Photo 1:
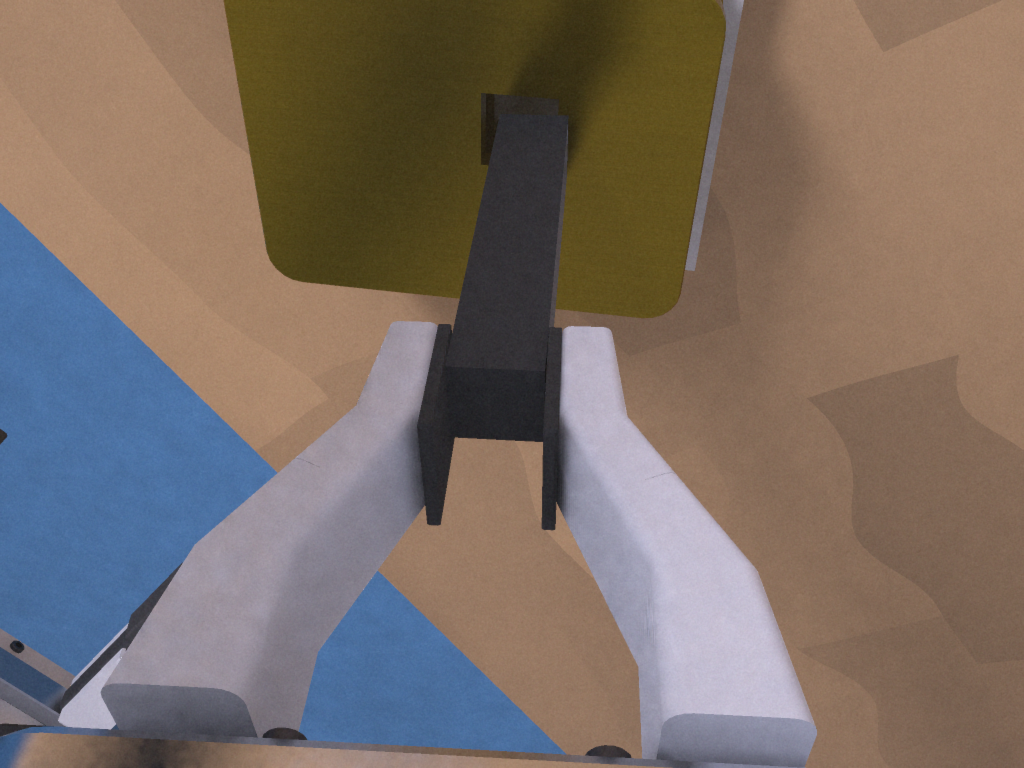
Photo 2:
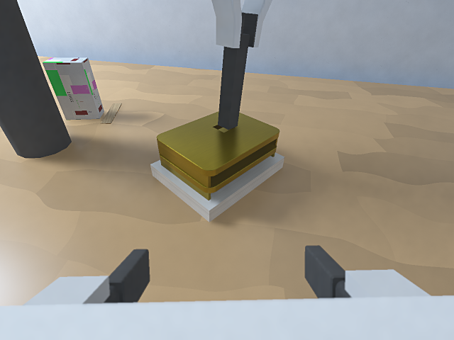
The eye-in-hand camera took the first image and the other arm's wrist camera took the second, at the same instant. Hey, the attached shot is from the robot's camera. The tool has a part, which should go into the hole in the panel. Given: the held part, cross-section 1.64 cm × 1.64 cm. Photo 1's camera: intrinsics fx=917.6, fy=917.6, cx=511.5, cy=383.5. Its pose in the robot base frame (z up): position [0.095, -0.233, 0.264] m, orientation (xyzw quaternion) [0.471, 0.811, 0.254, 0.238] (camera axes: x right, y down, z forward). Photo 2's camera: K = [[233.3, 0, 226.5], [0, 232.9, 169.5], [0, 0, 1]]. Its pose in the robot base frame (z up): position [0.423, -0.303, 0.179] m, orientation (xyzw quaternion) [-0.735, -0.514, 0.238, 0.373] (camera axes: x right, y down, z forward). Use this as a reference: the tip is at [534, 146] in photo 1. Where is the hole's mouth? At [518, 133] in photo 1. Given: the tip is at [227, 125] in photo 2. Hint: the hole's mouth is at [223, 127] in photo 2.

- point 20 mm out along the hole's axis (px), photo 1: [506, 170]
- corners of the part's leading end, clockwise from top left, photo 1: [499, 113], [568, 115], [566, 177], [501, 175]
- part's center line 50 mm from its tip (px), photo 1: [517, 261]
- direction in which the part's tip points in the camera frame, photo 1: [0.09, -0.66, 0.74]
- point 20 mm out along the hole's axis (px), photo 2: [224, 110]
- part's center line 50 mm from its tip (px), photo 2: [232, 81]
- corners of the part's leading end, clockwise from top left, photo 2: [217, 124], [227, 121], [237, 126], [228, 129]
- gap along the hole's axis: 1.8 mm
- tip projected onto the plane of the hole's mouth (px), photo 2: [227, 126]
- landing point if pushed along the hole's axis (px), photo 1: [534, 143]
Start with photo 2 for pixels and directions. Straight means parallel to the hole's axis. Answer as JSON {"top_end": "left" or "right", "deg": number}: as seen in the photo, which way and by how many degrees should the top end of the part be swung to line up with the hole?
{"top_end": "left", "deg": 4}
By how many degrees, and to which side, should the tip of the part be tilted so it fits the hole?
4° to the right
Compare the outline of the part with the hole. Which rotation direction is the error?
Counterclockwise
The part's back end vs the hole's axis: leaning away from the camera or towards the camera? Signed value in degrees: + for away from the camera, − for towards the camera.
1
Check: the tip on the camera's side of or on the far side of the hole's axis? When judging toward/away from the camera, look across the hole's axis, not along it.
far side
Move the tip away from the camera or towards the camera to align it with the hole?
towards
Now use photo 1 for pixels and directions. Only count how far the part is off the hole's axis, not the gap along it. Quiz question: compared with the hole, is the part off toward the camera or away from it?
Away from it
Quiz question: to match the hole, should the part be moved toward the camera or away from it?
Toward it
